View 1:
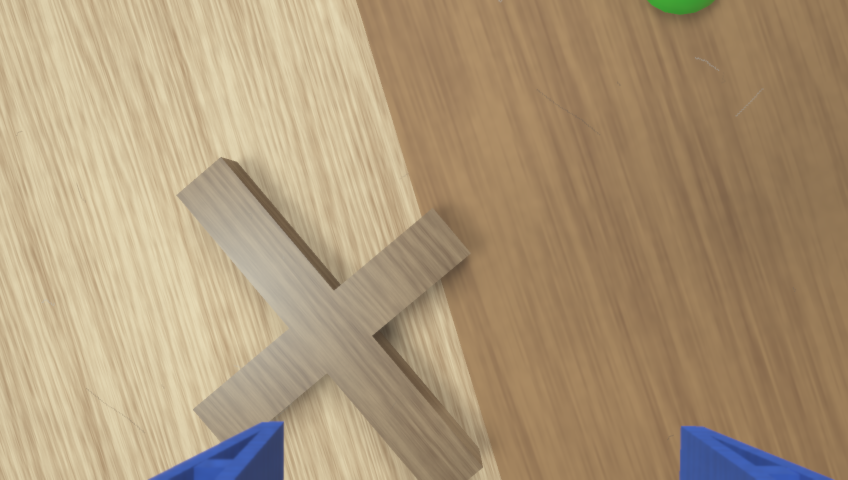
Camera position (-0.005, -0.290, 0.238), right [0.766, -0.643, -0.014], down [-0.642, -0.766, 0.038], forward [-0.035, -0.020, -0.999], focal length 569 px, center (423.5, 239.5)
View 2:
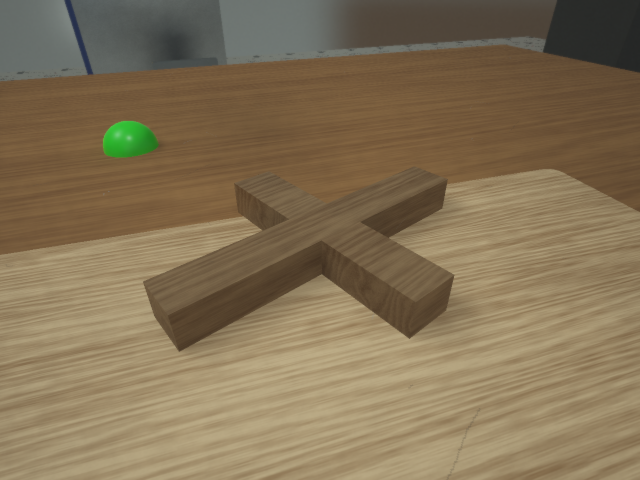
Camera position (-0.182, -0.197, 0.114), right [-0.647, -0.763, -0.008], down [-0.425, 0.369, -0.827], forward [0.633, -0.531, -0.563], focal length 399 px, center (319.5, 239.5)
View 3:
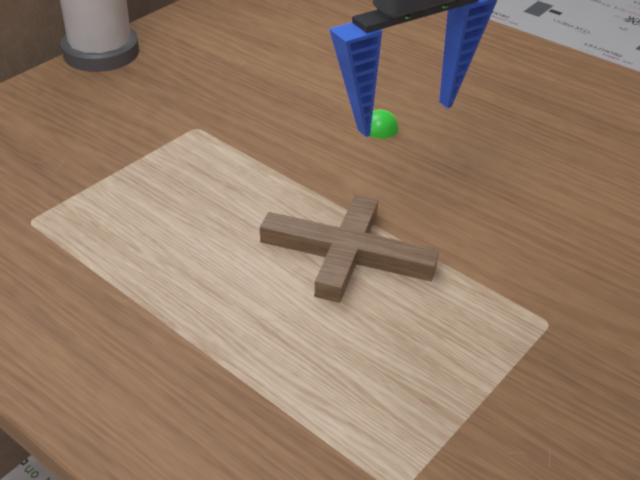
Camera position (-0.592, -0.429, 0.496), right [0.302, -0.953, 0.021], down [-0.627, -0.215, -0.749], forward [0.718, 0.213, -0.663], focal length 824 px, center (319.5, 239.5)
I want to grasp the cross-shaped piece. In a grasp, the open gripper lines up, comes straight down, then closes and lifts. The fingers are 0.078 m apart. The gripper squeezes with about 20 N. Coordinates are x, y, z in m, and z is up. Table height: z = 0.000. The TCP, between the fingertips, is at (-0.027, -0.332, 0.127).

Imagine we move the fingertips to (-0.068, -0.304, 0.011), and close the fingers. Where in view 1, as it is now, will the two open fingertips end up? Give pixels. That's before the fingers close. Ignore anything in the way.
(236, 344) and (430, 345)

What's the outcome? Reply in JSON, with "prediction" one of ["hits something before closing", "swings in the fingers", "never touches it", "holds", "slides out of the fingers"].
{"prediction": "holds"}
